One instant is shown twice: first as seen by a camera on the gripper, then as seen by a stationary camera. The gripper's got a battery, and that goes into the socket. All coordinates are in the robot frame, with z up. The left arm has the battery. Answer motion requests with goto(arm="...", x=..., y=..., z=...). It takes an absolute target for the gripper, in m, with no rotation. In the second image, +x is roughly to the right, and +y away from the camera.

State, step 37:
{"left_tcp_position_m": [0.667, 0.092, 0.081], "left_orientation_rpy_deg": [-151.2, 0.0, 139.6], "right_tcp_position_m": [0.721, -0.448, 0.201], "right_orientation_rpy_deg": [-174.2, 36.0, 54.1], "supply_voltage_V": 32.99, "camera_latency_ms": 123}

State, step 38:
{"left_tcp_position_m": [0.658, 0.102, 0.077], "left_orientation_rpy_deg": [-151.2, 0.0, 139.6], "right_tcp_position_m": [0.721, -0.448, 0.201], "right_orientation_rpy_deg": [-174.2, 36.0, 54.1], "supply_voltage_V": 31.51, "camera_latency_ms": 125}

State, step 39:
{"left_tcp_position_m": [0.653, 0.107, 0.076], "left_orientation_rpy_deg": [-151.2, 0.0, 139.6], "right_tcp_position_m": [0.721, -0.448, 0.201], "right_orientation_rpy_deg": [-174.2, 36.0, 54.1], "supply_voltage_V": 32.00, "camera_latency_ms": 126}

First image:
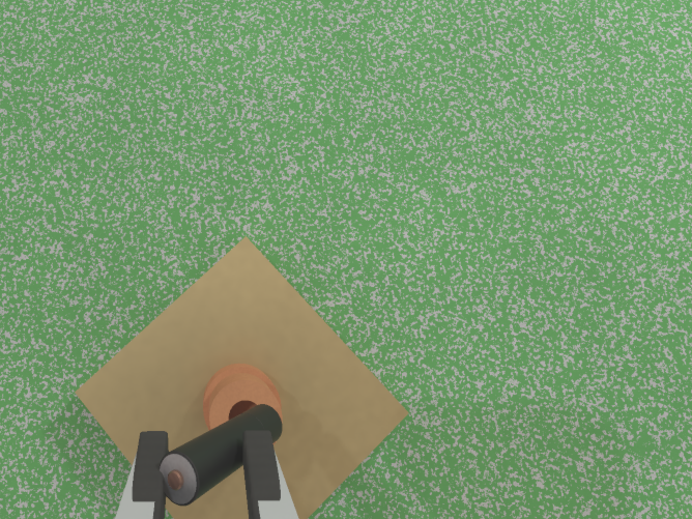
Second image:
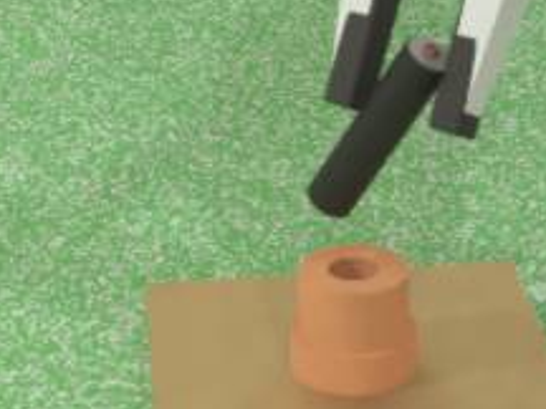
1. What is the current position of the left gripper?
[0.653, 0.107, 0.076]
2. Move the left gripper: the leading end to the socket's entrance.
goto(arm="left", x=0.658, y=0.106, z=0.060)
